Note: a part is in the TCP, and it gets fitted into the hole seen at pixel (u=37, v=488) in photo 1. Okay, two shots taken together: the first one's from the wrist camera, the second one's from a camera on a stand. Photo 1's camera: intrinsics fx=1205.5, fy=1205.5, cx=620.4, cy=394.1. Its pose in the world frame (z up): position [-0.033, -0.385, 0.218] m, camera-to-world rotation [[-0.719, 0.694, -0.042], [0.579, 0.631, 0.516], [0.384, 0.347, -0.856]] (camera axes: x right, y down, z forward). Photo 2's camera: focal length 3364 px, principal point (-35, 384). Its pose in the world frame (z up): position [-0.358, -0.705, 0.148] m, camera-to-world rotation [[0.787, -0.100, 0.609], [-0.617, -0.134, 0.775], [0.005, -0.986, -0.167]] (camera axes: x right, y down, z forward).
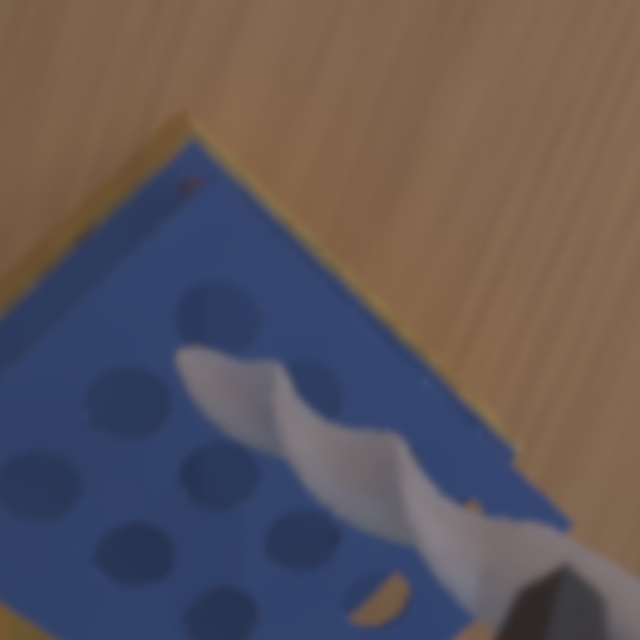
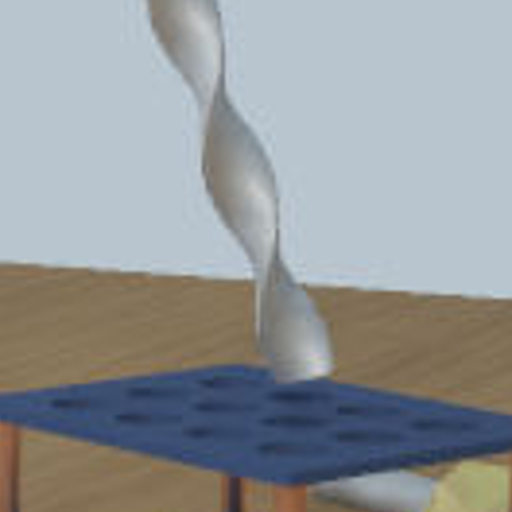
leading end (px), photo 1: (211, 370)
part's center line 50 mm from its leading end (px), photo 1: (427, 514)
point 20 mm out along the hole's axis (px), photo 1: (32, 556)
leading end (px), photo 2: (305, 376)
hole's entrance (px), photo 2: (443, 425)
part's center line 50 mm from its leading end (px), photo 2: (201, 66)
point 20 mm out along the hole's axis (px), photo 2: (447, 300)
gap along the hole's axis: 0.0106 m
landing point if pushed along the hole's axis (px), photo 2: (303, 445)
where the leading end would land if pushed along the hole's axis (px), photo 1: (204, 344)
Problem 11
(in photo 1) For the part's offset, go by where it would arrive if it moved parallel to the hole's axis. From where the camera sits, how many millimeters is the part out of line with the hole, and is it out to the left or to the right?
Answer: 22.3 mm, to the right
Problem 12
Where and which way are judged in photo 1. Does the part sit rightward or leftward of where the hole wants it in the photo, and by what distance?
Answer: Rightward, 22.3 mm
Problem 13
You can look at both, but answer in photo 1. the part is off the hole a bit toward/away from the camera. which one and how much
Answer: toward, 19.1 mm
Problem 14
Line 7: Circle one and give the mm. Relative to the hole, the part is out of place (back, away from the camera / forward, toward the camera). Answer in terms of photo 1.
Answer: Forward, toward the camera, 19.1 mm
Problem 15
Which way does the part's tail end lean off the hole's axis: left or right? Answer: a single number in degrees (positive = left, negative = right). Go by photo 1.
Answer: -19
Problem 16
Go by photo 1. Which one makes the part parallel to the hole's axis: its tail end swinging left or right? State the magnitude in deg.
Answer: left, 19°
